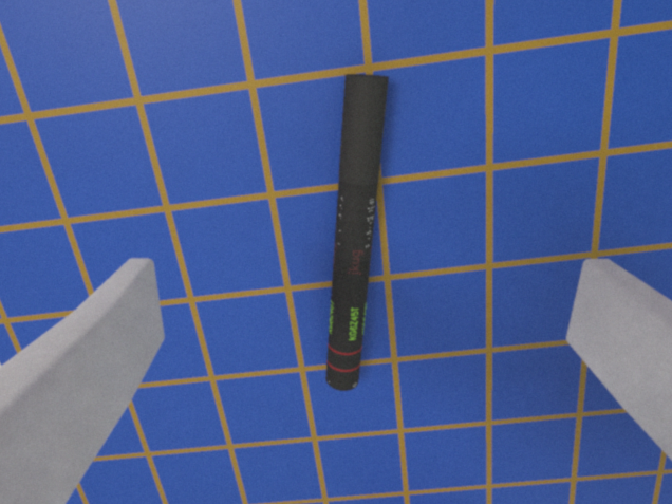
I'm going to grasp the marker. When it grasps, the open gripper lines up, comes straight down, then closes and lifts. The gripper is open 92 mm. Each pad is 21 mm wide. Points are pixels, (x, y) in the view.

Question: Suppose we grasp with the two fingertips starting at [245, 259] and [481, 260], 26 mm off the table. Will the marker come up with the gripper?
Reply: No.
